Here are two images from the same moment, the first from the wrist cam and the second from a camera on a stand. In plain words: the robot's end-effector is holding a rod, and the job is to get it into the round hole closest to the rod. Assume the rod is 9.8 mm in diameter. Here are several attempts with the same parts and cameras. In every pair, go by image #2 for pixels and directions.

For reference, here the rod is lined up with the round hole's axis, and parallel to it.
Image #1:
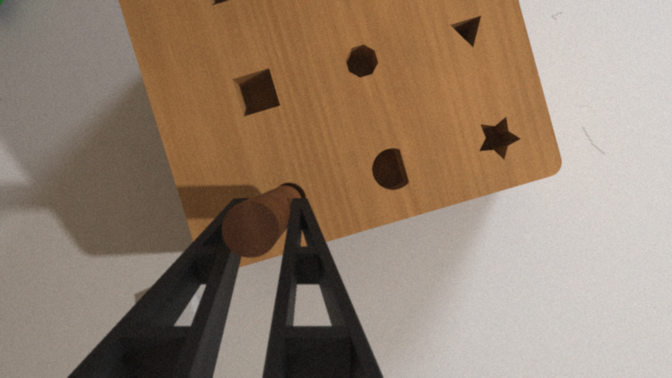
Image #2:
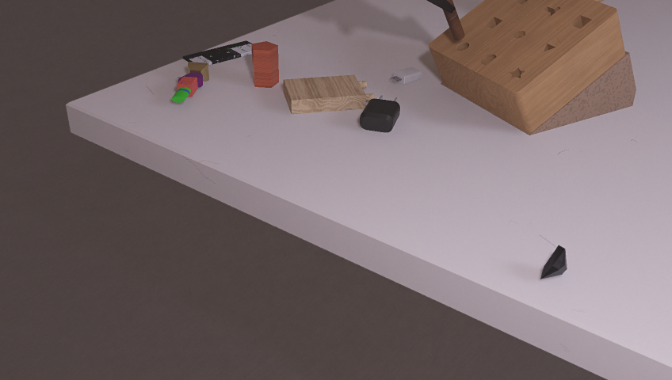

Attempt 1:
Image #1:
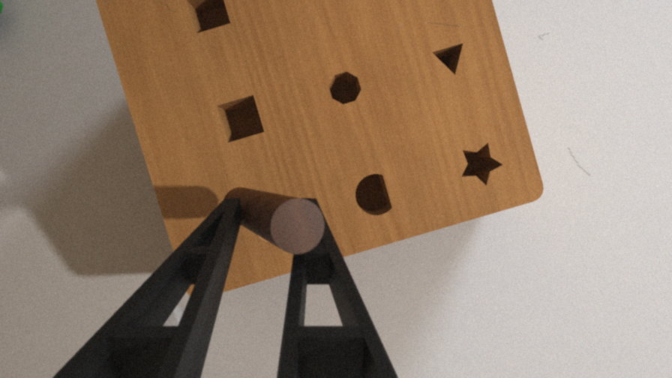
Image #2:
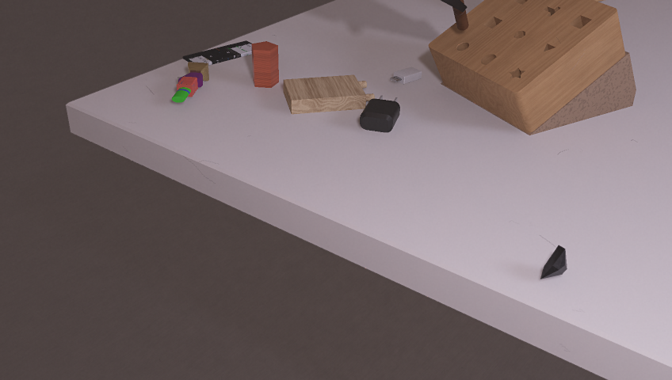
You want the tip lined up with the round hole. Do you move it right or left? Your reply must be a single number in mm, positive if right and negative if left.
-5.8
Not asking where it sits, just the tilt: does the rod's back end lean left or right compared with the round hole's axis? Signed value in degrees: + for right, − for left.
4.2
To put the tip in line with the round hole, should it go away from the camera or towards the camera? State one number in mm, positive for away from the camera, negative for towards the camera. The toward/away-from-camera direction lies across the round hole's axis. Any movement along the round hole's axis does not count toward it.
-8.6
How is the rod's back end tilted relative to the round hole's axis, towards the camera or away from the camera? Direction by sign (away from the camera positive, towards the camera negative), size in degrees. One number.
-20.2
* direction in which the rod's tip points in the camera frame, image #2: [0.27, 0.39, 0.88]
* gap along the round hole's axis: 13.5 mm
